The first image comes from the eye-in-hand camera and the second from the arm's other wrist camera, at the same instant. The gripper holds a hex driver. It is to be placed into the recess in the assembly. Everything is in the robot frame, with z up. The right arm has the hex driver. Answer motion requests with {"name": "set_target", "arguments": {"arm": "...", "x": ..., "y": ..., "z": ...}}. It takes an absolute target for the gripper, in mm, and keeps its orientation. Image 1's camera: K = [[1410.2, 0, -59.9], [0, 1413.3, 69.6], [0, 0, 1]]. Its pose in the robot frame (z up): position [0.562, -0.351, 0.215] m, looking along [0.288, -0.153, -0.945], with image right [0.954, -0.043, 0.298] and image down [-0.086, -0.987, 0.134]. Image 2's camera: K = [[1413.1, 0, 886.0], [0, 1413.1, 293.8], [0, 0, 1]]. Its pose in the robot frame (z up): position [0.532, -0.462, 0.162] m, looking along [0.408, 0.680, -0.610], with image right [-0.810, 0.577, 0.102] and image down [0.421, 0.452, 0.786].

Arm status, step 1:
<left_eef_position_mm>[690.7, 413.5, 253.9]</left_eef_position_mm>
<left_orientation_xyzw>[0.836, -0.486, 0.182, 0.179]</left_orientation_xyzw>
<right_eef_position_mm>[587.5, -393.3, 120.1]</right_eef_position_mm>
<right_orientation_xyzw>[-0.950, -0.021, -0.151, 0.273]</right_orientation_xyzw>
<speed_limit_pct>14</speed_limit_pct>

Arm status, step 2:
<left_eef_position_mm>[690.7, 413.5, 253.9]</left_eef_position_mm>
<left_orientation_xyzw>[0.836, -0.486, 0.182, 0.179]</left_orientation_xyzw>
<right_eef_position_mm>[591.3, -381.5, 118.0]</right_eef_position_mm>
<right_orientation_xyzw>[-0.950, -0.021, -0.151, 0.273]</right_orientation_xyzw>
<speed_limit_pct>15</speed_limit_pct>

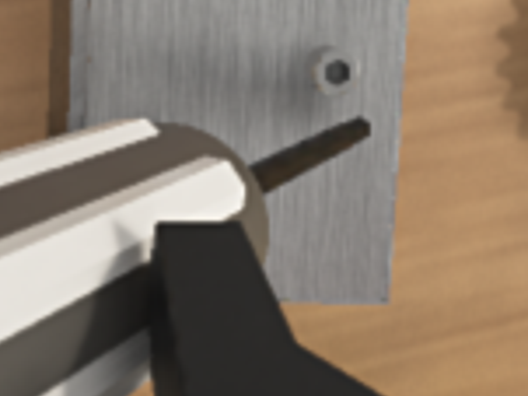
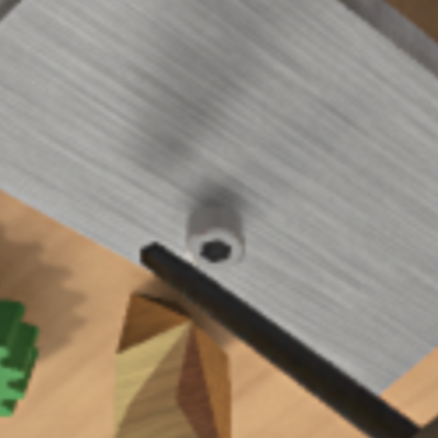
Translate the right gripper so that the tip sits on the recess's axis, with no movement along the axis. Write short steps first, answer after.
Now at [591.3, -381.5, 118.0]
Move by [-1.8, 7.8, -0.7]
x: 591.3 - 1.8 = 589.5
y: -381.5 + 7.8 = -373.7
z: 118.0 - 0.7 = 117.3
So: {"name": "set_target", "arguments": {"arm": "right", "x": 589.5, "y": -373.7, "z": 117.3}}

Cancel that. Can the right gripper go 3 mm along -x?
{"name": "set_target", "arguments": {"arm": "right", "x": 588.3, "y": -381.5, "z": 118.0}}
